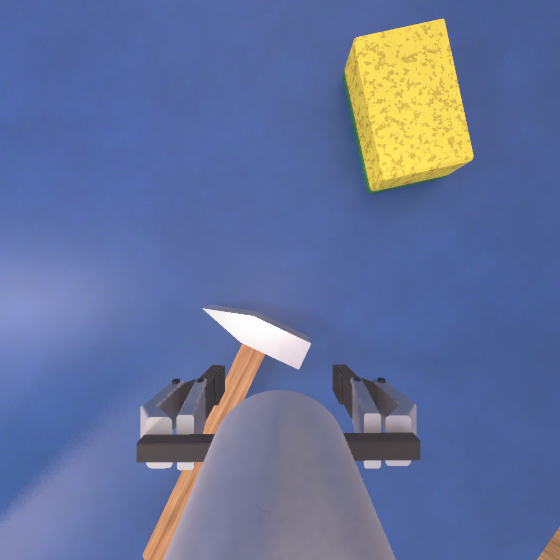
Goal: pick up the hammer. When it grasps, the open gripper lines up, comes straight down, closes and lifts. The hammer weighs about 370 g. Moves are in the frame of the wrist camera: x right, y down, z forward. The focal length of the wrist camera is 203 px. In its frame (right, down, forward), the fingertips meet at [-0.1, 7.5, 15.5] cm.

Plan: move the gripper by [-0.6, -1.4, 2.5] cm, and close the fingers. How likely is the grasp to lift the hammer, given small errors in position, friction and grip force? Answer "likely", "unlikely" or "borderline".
likely

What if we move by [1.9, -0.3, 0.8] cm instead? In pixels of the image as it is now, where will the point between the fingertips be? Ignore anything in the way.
[303, 368]
